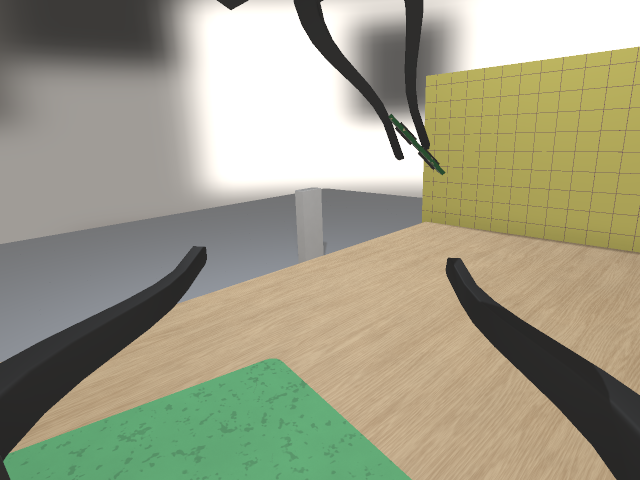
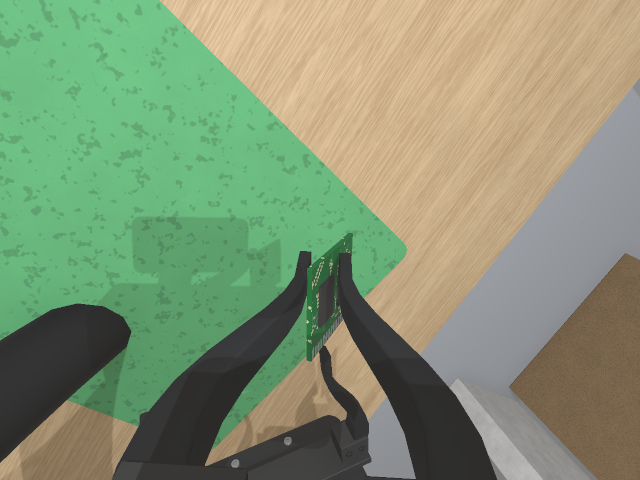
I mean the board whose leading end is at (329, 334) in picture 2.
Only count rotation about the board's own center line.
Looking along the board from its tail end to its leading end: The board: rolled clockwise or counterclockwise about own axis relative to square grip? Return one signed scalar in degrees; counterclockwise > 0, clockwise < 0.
-23
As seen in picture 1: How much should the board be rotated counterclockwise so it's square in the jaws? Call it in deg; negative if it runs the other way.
-23
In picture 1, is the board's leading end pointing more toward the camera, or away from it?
toward
